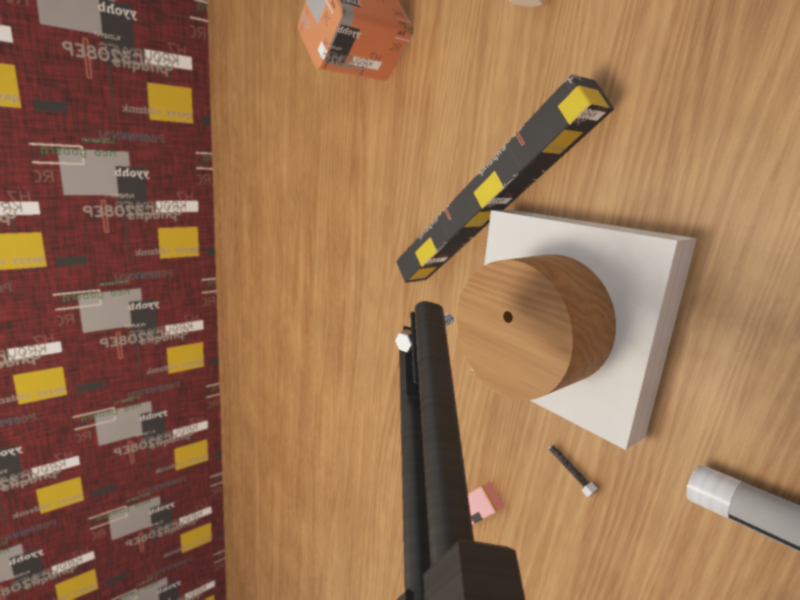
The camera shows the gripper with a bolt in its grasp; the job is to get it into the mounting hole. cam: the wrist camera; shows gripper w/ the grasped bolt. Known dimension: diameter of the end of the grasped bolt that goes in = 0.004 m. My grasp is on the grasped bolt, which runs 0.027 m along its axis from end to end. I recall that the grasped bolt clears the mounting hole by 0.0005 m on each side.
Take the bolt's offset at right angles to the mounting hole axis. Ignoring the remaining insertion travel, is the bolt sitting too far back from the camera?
Yes.
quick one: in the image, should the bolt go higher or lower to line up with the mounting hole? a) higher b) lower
b
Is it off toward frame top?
Yes
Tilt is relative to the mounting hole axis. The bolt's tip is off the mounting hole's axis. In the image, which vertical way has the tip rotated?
Up
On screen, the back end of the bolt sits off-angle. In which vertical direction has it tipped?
Down
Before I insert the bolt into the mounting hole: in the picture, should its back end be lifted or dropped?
Lifted
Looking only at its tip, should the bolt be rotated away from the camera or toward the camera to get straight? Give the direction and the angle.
Toward the camera, 8.3°
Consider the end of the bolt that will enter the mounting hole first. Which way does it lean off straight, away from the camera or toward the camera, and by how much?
Away from the camera, 8.3°
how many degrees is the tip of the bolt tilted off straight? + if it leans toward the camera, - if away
-8.3°
